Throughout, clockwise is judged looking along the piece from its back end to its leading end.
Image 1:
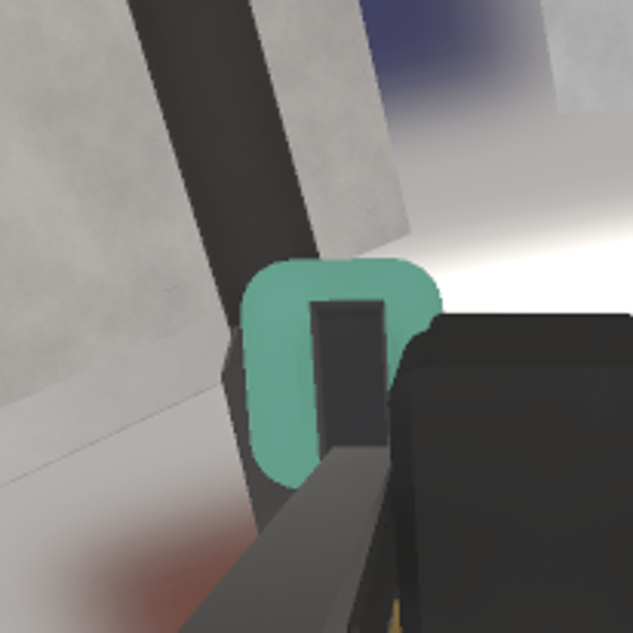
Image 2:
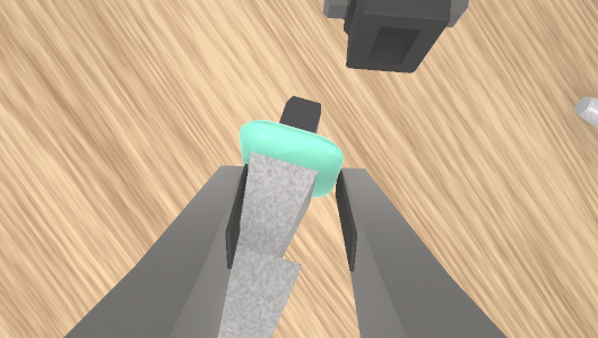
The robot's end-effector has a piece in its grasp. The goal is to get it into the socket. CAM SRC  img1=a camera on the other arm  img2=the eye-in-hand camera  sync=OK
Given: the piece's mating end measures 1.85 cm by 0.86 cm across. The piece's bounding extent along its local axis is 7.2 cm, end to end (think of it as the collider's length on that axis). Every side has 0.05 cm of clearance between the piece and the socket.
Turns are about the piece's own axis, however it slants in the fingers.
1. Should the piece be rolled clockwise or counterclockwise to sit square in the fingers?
counterclockwise

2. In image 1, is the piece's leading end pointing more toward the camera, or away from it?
toward

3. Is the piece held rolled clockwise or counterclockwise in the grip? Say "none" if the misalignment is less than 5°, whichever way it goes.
none
